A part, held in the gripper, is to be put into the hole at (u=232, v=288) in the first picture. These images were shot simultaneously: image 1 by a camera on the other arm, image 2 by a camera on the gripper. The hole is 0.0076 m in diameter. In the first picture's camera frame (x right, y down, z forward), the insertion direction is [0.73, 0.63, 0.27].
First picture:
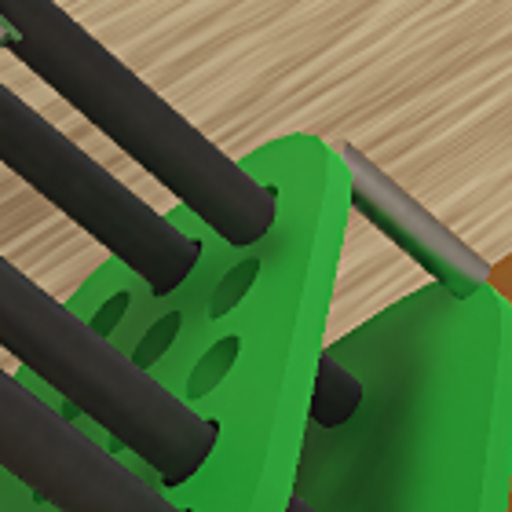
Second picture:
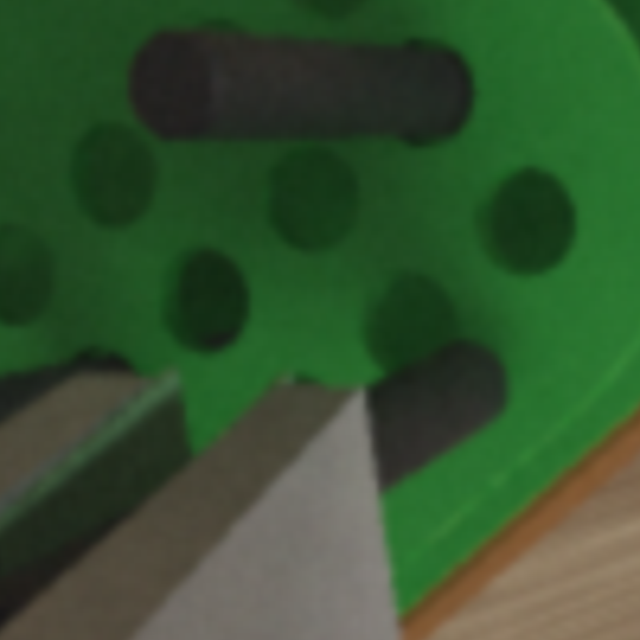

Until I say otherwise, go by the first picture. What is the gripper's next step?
Swing the part's rear end 5° away from the camera, pivoting on its tip. Move the part 0.6 cm down in the image and 0.2 cm away from the camera. Then slide it straight in.
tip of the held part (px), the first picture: (256, 224)
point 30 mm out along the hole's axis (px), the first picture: (4, 98)
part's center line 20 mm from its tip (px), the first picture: (112, 98)
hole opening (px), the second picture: (408, 326)
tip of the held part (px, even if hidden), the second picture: (469, 383)
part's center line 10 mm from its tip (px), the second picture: (416, 414)
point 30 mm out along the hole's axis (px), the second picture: (222, 367)
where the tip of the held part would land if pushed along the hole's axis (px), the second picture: (485, 379)
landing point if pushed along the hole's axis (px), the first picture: (279, 243)

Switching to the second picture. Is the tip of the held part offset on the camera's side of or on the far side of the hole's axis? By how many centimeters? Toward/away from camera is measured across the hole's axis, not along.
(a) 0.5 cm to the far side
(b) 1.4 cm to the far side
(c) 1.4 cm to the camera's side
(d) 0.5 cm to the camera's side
d

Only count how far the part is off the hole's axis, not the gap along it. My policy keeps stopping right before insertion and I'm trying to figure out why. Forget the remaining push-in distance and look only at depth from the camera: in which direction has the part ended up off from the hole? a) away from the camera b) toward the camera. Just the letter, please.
b
